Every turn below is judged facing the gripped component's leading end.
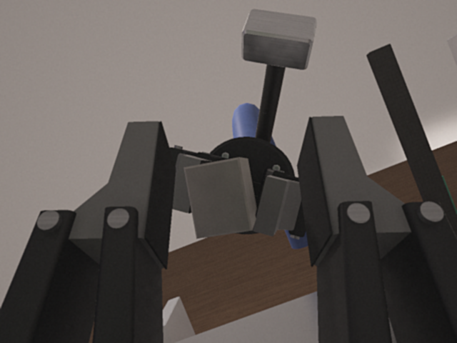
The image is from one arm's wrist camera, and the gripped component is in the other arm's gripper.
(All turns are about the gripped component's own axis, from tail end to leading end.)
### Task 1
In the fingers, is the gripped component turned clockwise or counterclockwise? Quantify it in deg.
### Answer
Counterclockwise, 24°
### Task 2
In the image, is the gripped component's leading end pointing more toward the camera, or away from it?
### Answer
Toward
